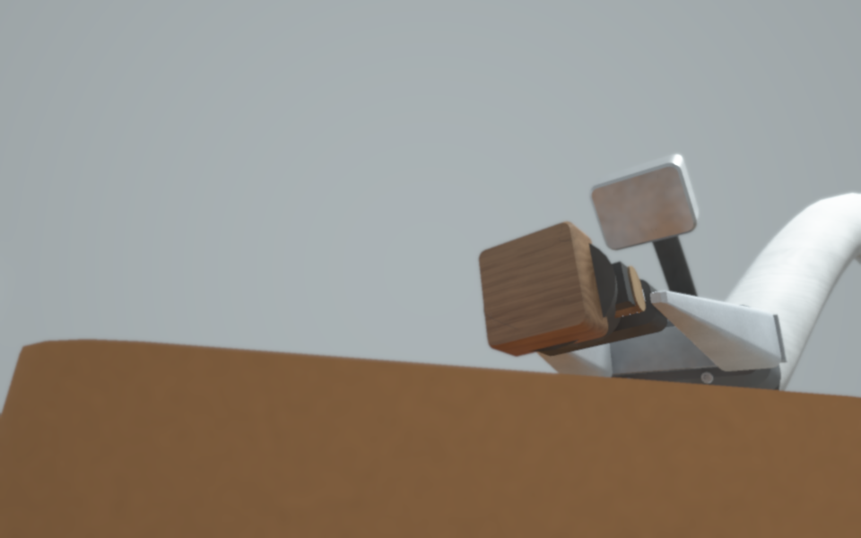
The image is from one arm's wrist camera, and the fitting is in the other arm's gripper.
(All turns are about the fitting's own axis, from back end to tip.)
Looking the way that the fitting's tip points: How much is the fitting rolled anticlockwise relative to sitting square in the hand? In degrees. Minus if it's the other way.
-6

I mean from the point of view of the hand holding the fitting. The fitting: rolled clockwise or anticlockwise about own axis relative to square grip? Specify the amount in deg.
6 degrees clockwise

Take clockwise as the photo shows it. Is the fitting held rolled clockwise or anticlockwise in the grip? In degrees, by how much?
6 degrees anticlockwise
